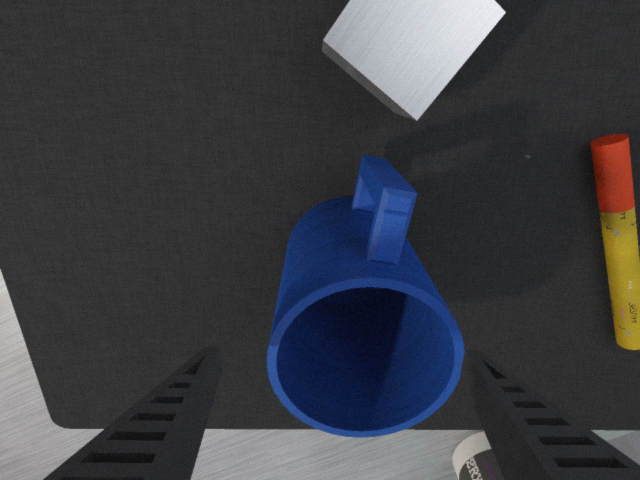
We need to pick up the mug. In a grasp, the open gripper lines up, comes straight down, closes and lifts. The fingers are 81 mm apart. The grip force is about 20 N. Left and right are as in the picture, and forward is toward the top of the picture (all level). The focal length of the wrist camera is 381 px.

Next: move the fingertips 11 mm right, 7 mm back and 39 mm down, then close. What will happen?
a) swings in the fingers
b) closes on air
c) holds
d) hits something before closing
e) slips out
c
